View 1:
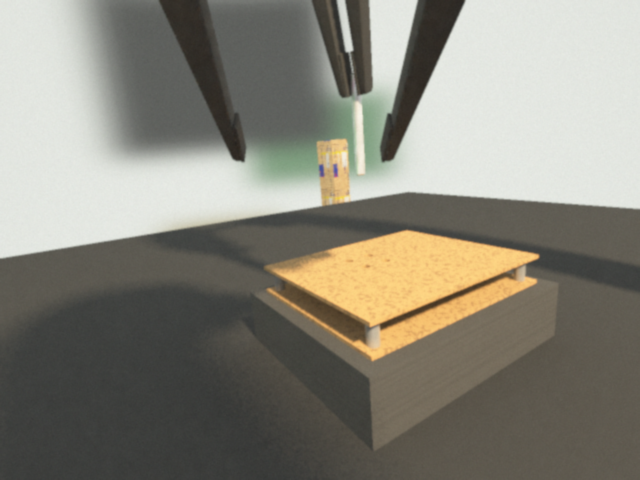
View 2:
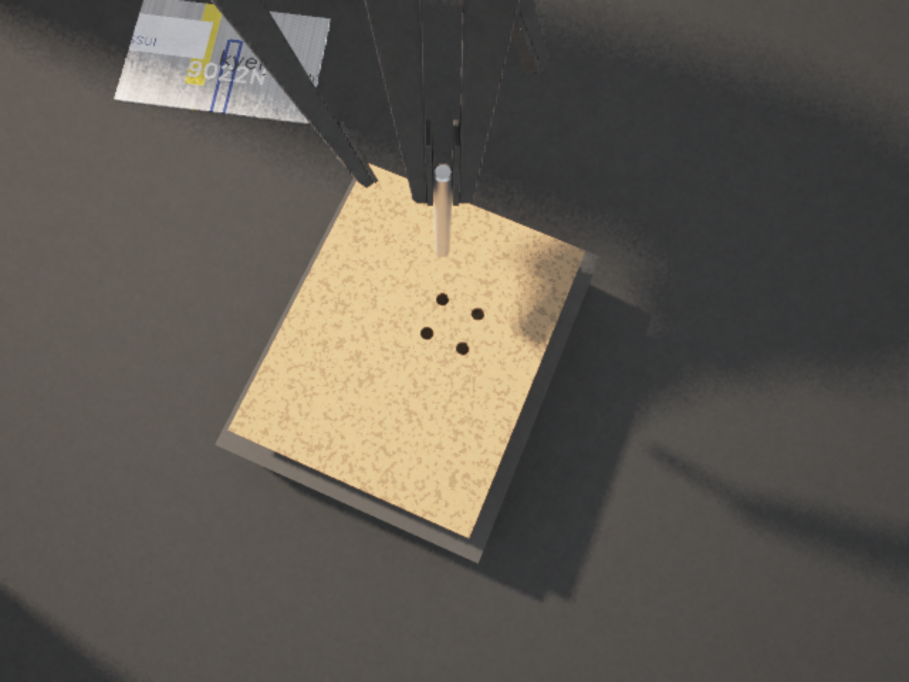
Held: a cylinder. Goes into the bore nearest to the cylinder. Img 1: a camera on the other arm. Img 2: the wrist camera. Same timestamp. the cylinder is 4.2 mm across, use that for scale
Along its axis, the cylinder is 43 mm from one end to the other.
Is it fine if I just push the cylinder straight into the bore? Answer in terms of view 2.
Yes. It's lined up and straight, so push it straight in.
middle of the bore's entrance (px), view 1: [365, 266]
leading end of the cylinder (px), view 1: [360, 175]
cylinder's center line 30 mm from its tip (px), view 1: [356, 104]
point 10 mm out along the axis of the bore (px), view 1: [364, 246]
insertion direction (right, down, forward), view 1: [0.08, 0.97, 0.24]
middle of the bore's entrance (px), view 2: [442, 299]
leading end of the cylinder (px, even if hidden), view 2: [442, 250]
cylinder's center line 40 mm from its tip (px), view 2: [442, 177]
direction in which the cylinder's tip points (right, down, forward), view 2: [-0.02, 0.24, 0.97]
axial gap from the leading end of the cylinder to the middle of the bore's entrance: 43.3 mm
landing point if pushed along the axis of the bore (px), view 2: [442, 299]
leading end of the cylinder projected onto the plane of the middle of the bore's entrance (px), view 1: [365, 266]
